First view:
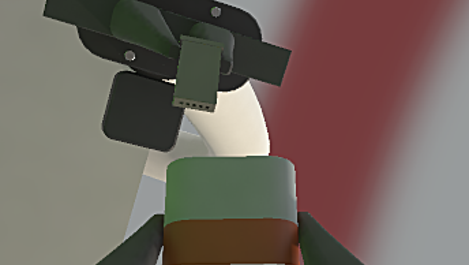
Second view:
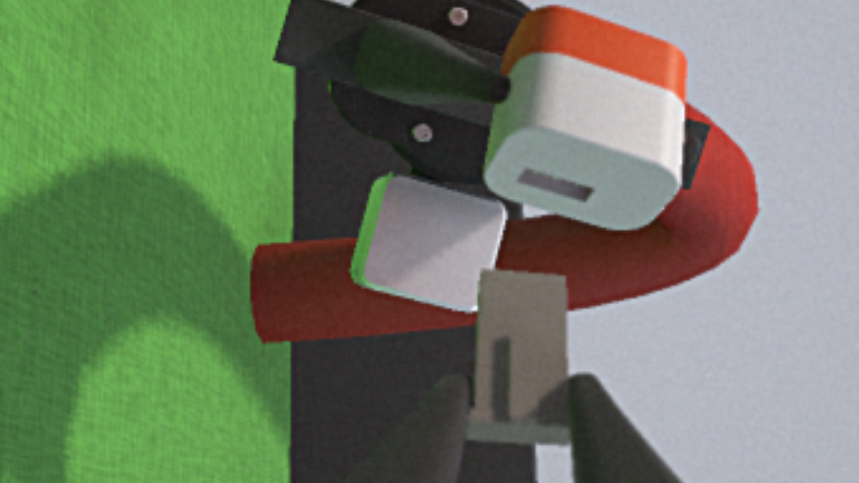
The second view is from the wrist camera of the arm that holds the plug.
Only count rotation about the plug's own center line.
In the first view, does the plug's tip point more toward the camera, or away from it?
toward
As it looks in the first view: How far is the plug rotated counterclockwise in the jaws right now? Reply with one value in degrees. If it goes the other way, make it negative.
8.1
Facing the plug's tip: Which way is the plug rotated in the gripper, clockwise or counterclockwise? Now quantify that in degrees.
counterclockwise, 8.1°
